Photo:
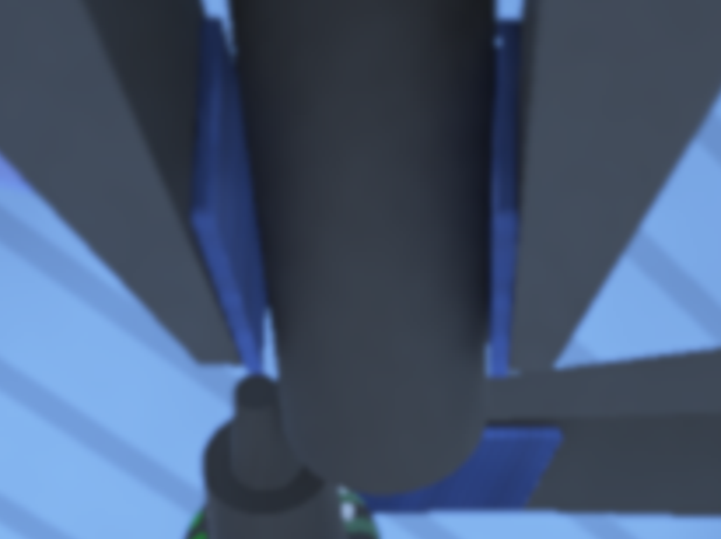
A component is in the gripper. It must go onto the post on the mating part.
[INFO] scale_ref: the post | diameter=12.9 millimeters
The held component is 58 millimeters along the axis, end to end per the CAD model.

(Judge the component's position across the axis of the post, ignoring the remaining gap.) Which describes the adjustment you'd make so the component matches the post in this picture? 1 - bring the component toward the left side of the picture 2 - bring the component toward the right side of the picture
1

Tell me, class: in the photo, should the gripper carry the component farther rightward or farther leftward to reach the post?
It should carry it farther leftward.

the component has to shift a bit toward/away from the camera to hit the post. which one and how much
away, 4 mm

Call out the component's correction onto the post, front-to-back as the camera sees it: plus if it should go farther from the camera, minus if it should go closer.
+4 mm

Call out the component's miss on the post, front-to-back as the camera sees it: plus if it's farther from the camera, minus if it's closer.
-4 mm
